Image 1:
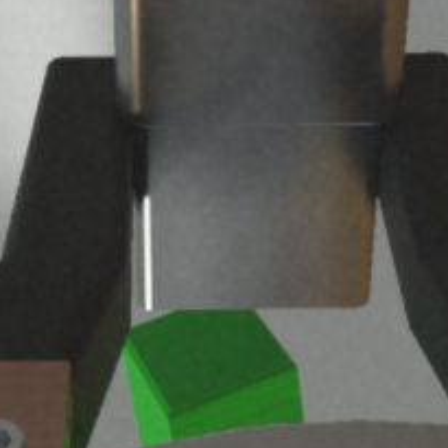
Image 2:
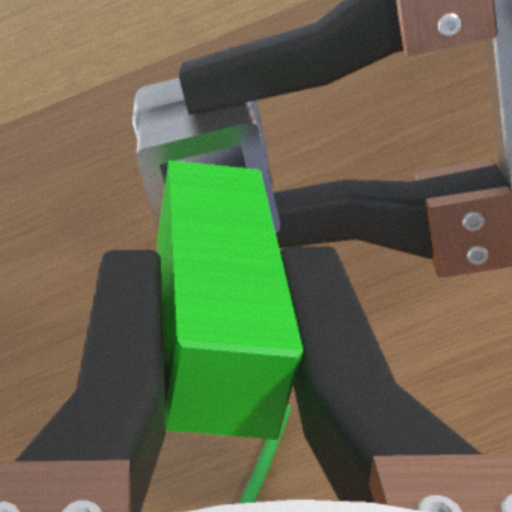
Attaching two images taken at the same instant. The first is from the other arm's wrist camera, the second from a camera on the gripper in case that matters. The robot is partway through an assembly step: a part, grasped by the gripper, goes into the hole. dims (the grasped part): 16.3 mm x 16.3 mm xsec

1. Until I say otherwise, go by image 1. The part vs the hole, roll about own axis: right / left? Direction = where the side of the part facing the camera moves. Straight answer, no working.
Right
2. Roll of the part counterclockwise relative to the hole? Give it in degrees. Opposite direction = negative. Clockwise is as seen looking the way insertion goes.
-22
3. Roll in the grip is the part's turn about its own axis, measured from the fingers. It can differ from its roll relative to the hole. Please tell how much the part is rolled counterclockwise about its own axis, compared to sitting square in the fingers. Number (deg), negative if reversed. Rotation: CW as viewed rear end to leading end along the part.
-8
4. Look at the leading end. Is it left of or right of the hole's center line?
Left
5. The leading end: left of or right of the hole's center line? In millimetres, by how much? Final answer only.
Left, 5 mm
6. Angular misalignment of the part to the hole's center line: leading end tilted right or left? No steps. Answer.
Left
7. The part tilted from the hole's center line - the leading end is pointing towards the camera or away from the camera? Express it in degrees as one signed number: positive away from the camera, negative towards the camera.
-1
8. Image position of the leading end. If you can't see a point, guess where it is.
(204, 345)
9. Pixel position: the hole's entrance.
(245, 238)
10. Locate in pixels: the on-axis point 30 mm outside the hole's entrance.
(241, 437)
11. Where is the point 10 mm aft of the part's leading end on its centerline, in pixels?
(214, 407)
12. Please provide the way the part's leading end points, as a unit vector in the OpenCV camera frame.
[-0.15, -0.88, -0.45]
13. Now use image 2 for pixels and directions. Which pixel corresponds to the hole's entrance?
(209, 192)
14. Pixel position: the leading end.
(207, 202)
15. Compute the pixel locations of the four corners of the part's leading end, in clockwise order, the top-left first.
(171, 162), (255, 171), (240, 240), (161, 232)
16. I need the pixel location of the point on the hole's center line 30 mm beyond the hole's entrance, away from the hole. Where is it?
(218, 261)
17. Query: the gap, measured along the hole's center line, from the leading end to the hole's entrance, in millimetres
15 mm
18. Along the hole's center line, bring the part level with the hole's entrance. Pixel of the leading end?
(203, 171)
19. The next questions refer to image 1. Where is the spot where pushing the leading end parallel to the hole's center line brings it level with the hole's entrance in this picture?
(204, 238)
